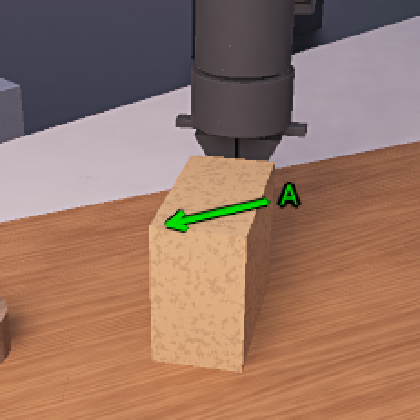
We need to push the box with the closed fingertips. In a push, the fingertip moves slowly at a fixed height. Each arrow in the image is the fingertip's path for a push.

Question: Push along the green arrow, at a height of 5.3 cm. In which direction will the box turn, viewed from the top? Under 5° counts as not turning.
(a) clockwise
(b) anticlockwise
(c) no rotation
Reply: b
